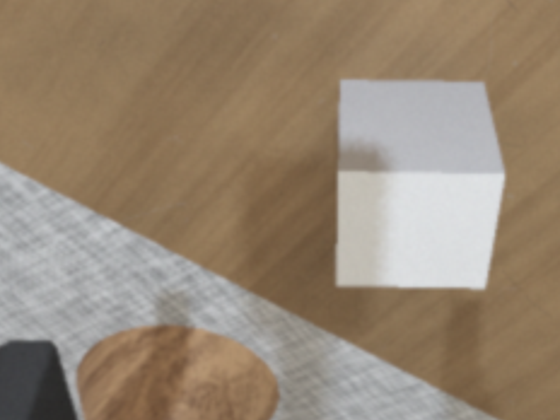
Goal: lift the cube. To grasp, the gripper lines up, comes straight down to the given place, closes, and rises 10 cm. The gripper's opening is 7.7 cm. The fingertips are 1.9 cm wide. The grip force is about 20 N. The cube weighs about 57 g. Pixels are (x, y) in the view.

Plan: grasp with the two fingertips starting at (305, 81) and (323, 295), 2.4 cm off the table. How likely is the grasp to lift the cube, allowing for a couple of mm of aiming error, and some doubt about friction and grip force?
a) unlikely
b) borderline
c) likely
b
